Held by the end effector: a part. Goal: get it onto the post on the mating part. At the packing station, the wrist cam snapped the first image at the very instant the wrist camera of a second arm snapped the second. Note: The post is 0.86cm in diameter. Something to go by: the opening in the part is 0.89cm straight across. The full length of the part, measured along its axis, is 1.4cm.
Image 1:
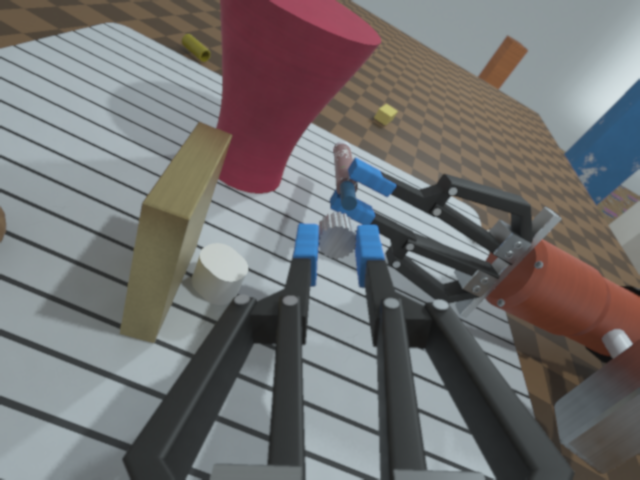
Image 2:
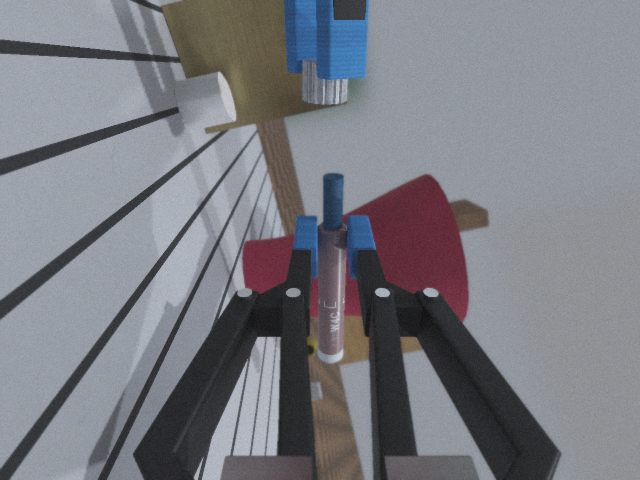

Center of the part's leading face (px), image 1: x=335, y=228
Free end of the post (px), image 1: x=349, y=203
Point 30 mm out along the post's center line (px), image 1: x=352, y=229
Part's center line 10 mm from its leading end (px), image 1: x=337, y=238
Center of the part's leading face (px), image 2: x=324, y=99
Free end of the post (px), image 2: x=333, y=176
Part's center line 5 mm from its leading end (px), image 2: x=324, y=86
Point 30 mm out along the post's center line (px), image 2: x=334, y=99
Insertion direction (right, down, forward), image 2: [0.00, 0.87, 0.49]
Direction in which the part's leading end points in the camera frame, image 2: [-0.02, 0.85, 0.52]
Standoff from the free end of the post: 29 mm
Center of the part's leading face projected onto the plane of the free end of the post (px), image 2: x=323, y=170
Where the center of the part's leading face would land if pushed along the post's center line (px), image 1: x=334, y=203

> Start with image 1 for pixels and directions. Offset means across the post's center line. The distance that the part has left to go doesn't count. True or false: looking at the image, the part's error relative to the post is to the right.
False

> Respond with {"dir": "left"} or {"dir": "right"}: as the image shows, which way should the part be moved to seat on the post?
{"dir": "right"}

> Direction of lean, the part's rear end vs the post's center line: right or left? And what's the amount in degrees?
2° right

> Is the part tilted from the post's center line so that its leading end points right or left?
Left

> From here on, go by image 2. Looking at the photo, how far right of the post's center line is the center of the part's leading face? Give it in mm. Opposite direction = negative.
-4

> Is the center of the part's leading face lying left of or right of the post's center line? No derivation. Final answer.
Left
